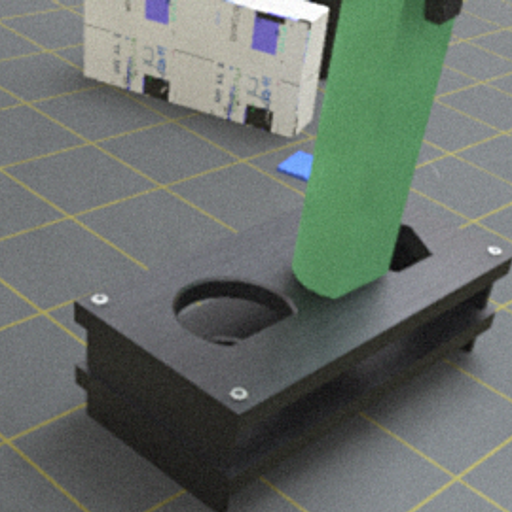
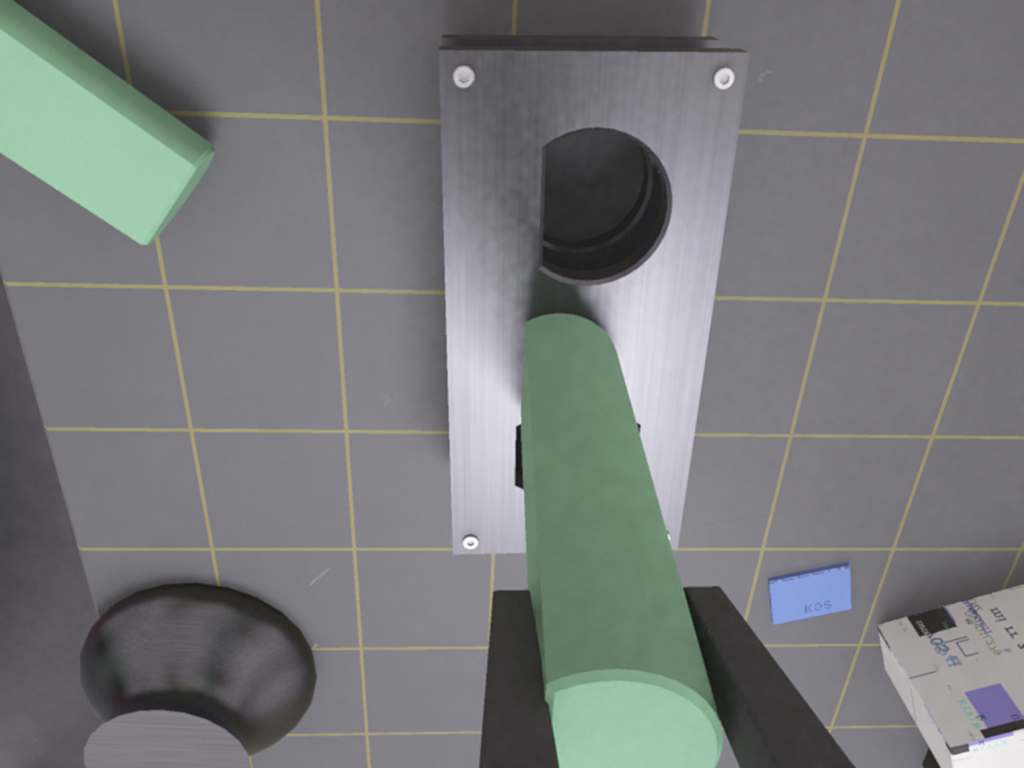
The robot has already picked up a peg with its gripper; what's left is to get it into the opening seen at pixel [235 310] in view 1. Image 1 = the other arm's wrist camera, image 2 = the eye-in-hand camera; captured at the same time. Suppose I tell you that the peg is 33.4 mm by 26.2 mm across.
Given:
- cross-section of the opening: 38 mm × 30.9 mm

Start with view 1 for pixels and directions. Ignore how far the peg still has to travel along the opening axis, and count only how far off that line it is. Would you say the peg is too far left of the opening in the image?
No
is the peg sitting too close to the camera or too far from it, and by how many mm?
too far from the camera, 30.8 mm
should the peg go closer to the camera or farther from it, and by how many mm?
closer to the camera, 30.8 mm
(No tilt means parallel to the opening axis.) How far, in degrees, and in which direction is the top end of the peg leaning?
2° to the right
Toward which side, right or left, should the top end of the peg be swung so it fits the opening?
left
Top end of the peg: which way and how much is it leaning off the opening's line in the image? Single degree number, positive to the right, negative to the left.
2°
